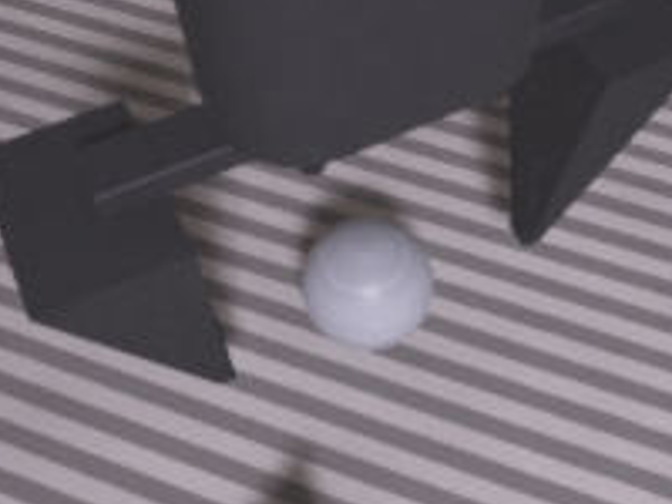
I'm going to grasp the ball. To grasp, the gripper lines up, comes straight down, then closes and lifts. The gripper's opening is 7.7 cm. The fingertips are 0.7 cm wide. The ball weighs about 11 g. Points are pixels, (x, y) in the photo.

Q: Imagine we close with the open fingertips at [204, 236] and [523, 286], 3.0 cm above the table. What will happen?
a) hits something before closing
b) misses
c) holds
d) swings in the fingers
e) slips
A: e
